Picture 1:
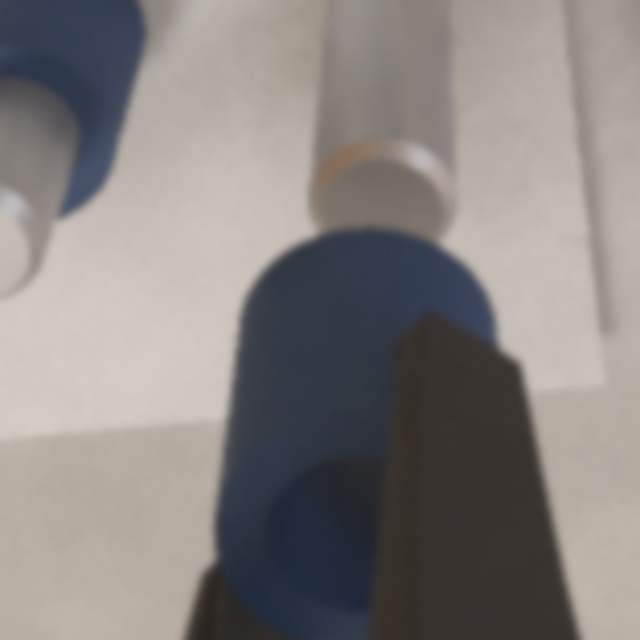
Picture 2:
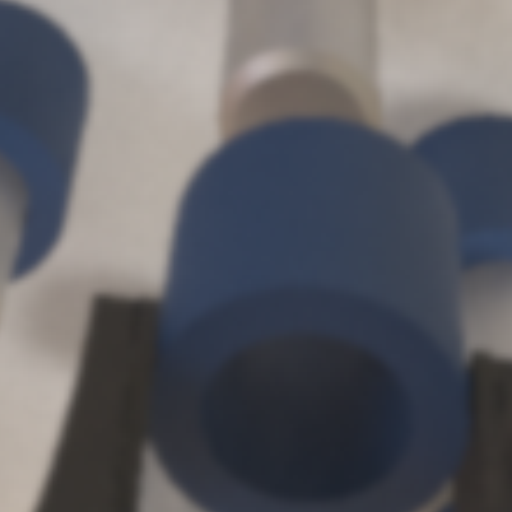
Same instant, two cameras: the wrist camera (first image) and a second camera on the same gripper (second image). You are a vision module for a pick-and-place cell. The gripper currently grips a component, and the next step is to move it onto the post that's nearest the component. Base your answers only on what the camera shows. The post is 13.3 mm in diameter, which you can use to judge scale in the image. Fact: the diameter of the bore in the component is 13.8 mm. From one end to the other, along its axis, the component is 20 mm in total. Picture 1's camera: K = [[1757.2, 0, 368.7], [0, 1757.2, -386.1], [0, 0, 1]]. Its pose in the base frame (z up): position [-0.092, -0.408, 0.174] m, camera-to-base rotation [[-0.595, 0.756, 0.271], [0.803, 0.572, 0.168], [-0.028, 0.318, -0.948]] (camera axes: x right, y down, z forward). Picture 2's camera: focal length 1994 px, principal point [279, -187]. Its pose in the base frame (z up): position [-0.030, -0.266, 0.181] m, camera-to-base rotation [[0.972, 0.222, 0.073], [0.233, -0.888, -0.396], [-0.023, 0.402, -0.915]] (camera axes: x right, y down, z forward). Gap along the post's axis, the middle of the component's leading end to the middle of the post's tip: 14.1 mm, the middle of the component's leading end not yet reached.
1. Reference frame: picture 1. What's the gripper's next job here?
Move the component 0.8 mm to the right and 1.2 mm nearer to the camera. Then push it straight on.

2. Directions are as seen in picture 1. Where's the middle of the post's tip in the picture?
[382, 211]

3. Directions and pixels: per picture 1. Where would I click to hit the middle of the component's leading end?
[367, 335]

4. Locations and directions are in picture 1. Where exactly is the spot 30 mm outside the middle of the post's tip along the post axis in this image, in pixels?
[373, 479]

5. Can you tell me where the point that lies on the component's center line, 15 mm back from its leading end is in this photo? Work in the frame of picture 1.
[364, 478]

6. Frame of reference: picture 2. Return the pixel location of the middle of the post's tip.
[299, 127]

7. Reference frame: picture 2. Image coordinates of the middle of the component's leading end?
[315, 235]

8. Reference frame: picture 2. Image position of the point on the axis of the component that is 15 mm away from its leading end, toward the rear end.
[308, 367]

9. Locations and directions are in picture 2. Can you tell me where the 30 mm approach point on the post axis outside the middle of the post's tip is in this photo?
[293, 373]

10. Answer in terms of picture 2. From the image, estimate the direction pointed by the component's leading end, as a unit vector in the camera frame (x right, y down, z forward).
[0.05, -0.40, 0.92]

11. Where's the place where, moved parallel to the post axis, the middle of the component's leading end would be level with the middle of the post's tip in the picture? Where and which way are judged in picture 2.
[316, 131]

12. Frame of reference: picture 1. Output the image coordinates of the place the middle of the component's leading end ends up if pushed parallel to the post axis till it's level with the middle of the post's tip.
[372, 222]

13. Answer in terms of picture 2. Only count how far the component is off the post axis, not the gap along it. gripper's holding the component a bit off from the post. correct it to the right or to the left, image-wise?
to the left

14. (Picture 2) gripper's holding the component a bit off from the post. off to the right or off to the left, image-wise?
to the right
